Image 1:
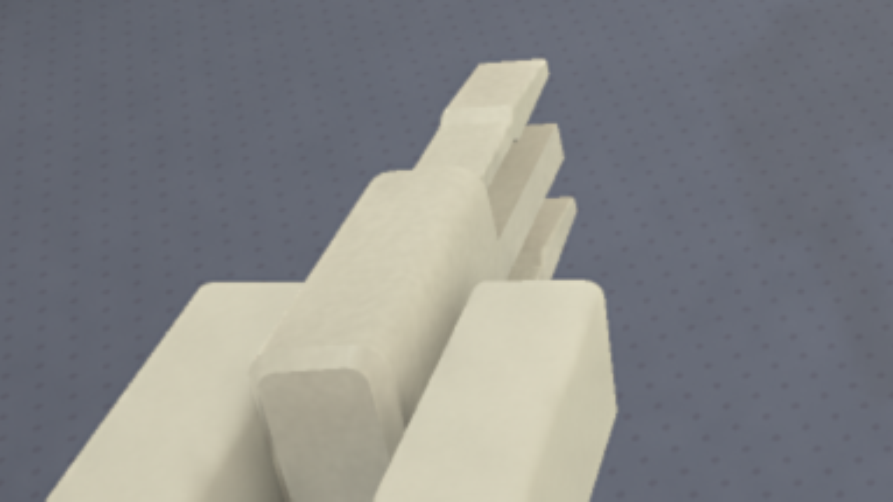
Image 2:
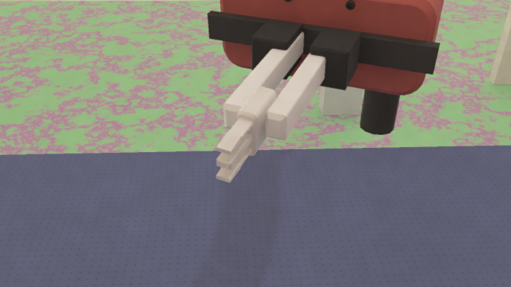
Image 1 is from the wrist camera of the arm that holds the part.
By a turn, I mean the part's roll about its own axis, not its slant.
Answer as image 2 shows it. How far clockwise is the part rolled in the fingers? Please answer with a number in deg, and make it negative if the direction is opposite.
4.7
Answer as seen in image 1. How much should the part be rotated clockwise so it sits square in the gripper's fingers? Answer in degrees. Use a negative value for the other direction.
4.7
